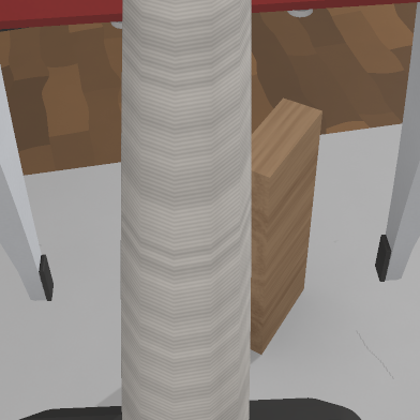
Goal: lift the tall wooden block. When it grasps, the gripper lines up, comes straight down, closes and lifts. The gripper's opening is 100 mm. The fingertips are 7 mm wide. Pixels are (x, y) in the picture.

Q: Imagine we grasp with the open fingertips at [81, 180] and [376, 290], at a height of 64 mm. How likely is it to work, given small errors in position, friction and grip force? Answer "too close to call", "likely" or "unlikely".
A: unlikely
